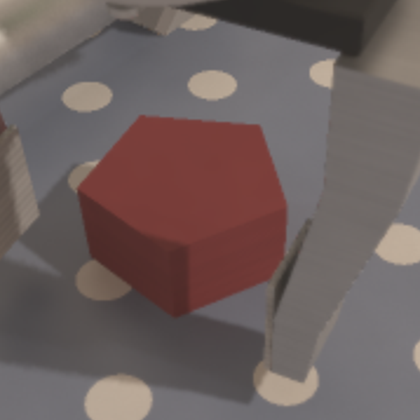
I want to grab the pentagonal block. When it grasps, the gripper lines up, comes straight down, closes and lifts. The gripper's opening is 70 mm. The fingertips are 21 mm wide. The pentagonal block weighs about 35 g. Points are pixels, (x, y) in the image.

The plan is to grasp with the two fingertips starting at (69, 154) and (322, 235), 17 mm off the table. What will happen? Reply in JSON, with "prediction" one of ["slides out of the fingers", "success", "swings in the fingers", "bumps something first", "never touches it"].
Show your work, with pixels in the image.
Way in: clear.
The fingers overlap it by 5 mm from their tips.
Width at the pads: 47 mm
Once gripped, the pads press on it head-on.
Weight: about 35 g
Center of mass: (189, 210), 1 mm horizontally from the middle of where it's gripped
The pads can hold that.
Answer: {"prediction": "success"}
